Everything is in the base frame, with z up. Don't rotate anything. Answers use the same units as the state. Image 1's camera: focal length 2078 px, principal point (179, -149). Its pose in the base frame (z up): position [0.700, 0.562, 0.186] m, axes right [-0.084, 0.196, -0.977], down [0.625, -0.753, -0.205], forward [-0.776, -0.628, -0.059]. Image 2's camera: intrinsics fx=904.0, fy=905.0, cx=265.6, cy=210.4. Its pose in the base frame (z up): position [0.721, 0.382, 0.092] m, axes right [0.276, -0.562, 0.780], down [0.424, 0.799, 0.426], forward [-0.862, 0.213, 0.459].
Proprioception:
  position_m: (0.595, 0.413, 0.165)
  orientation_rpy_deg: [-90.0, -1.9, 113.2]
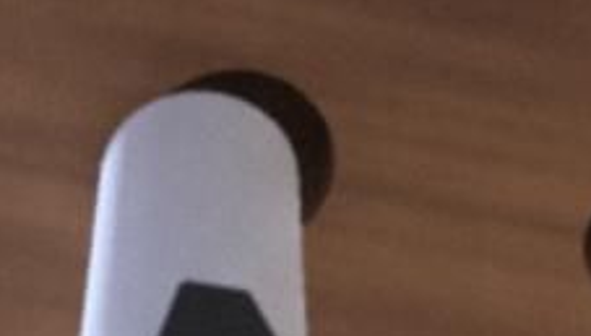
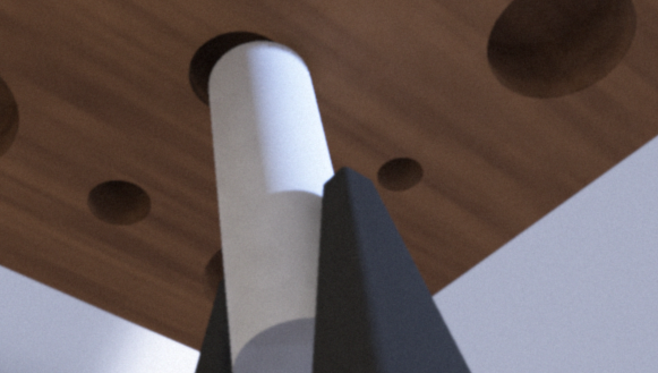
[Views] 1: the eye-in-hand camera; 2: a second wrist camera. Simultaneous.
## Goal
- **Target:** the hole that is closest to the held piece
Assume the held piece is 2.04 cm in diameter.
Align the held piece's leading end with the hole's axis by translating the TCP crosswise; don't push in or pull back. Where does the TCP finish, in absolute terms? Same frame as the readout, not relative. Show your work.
Now at (0.595, 0.413, 0.165)
Move by (-0.001, 0.002, -0.004)
x: 0.595 - 0.001 = 0.594
y: 0.413 + 0.002 = 0.415
z: 0.165 - 0.004 = 0.161
Final answer: (0.594, 0.415, 0.161)
